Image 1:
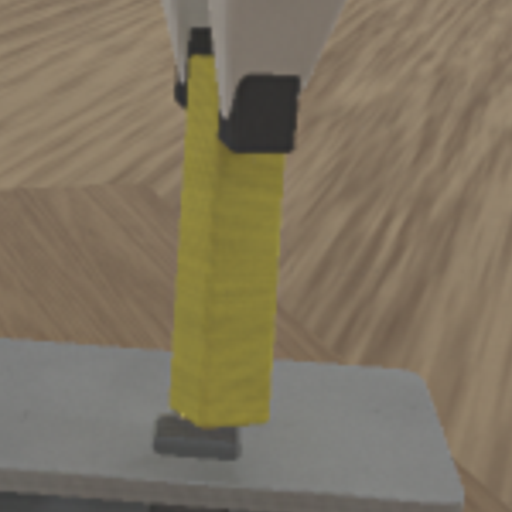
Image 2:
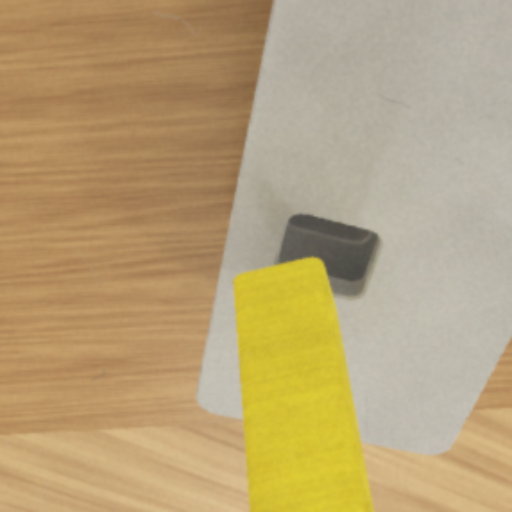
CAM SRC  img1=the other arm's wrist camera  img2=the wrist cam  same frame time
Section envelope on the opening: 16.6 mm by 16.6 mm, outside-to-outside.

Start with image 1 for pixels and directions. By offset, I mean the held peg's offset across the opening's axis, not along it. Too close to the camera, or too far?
Too close.

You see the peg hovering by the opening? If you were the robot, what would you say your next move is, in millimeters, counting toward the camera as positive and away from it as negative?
-5.6 mm

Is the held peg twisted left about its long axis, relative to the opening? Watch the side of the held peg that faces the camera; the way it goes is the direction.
No

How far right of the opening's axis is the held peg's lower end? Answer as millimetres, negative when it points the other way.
3.9

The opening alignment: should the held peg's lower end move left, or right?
Left

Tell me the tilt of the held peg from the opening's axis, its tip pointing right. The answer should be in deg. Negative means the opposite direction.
1

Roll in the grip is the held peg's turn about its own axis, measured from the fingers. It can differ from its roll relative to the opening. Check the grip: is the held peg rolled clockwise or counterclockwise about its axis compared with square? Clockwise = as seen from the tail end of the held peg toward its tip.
Counterclockwise

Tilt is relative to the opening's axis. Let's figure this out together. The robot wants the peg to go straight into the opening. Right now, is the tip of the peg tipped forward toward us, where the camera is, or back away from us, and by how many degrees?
Forward toward us, 12 degrees.

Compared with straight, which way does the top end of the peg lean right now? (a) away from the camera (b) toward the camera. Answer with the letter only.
a

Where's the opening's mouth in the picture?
[196, 436]

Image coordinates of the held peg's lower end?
[218, 416]

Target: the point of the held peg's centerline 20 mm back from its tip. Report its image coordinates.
[224, 312]

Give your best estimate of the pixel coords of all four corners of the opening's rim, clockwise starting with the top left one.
[156, 413], [237, 419], [239, 460], [153, 453]

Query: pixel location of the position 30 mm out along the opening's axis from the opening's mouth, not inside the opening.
[207, 292]

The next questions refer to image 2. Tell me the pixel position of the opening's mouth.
[326, 258]

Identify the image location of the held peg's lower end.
[286, 293]

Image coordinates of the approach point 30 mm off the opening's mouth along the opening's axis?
[309, 384]

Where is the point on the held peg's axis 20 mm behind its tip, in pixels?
[297, 381]

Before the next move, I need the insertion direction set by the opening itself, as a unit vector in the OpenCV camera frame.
[0.00, -0.69, 0.72]

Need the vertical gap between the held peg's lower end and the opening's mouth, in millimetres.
7.3

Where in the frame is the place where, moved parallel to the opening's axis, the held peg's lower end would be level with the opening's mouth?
[291, 266]

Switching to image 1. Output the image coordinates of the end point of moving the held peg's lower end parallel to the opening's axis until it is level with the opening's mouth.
[215, 451]

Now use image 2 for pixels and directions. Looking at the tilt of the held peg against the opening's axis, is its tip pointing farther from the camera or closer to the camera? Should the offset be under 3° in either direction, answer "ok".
ok
